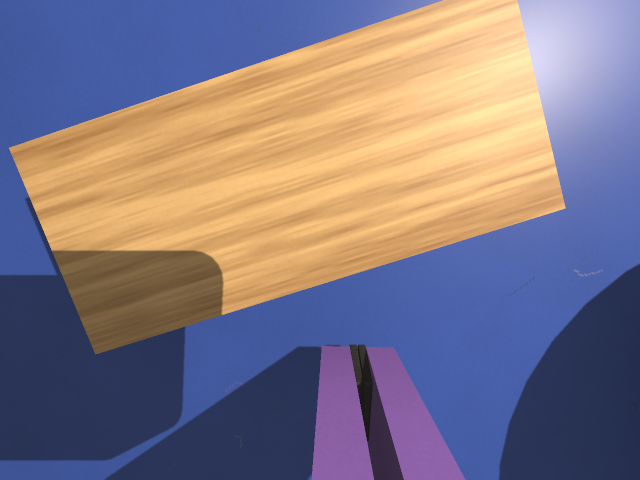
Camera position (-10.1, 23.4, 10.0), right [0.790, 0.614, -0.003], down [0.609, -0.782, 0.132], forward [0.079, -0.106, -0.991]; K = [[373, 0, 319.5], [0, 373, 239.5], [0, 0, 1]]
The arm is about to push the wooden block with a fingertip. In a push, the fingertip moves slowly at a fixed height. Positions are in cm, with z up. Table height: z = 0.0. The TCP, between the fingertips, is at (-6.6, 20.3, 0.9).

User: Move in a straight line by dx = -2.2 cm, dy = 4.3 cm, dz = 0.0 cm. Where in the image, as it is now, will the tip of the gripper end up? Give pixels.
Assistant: (395, 183)

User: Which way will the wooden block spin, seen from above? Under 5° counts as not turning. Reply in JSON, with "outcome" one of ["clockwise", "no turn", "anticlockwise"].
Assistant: {"outcome": "anticlockwise"}
